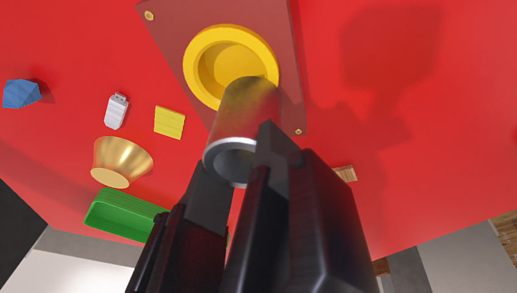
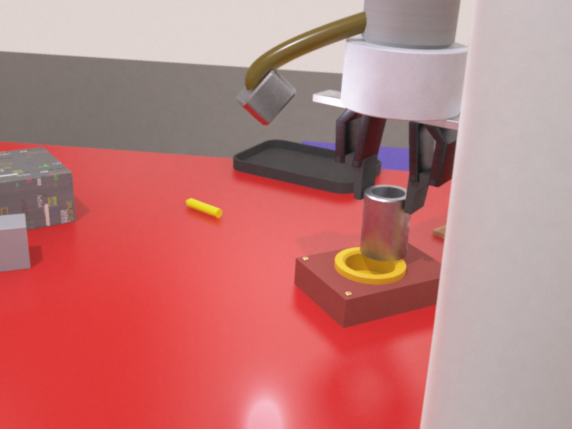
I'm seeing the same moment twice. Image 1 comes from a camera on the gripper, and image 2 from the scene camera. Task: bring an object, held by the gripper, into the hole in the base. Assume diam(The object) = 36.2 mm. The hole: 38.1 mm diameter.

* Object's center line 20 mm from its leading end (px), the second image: (385, 227)
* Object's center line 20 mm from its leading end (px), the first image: (248, 125)
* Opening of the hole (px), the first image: (230, 78)
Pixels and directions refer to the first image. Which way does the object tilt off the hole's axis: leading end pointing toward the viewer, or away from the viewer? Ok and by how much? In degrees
Away, 1°
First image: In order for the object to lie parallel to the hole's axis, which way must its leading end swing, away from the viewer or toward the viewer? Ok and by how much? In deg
Toward, 1°
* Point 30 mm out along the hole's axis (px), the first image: (218, 113)
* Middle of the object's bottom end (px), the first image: (252, 103)
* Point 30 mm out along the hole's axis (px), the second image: (374, 225)
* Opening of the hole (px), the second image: (370, 261)
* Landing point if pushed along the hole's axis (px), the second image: (383, 253)
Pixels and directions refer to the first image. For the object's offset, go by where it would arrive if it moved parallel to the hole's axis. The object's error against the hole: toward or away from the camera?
Away
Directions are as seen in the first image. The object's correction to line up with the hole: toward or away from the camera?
Toward
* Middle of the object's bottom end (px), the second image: (383, 251)
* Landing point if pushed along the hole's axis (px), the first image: (253, 101)
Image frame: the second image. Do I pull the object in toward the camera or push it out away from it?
Pull it in toward the camera, 17 mm.
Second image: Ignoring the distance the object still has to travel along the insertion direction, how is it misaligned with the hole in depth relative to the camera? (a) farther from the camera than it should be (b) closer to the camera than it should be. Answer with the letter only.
a
